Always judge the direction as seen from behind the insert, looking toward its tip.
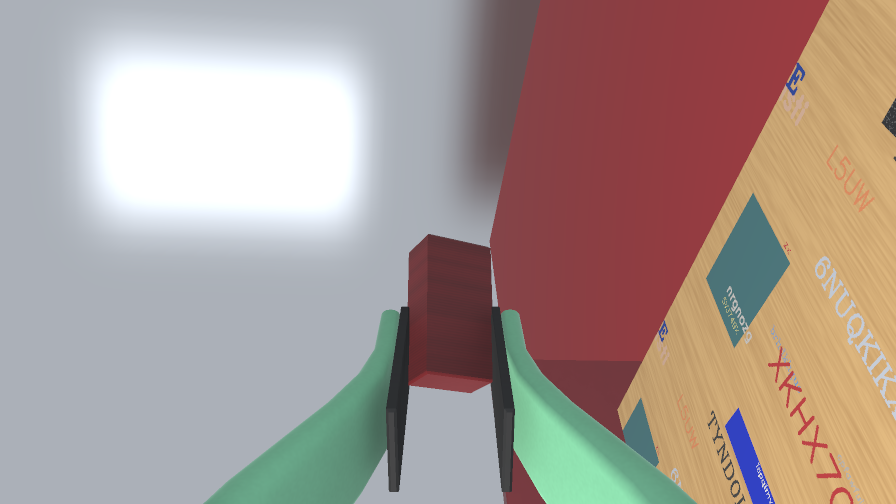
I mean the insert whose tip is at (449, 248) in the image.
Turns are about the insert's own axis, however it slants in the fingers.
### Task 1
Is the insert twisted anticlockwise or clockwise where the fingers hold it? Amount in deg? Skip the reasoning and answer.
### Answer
26.4° clockwise
